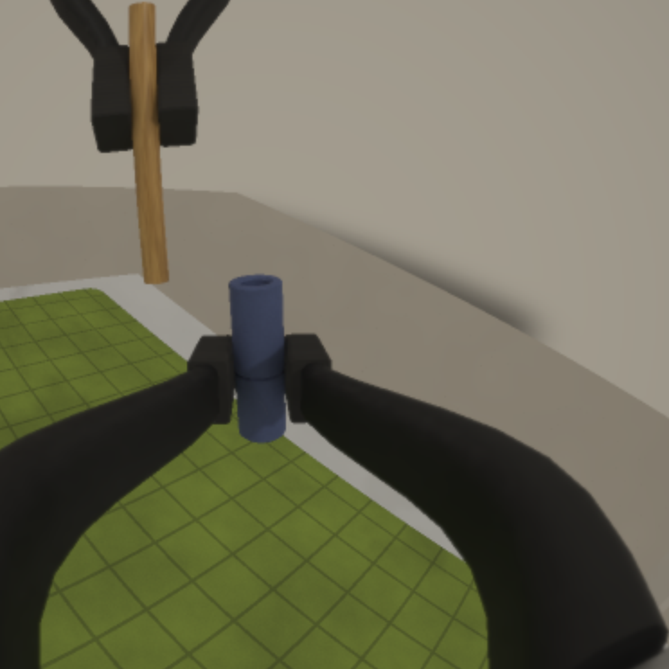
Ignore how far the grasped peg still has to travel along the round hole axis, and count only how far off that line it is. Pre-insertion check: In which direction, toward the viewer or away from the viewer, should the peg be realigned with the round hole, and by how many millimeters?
Toward the viewer, 7 mm
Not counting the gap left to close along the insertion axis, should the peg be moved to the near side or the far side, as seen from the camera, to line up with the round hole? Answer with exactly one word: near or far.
near
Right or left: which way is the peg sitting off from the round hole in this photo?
left
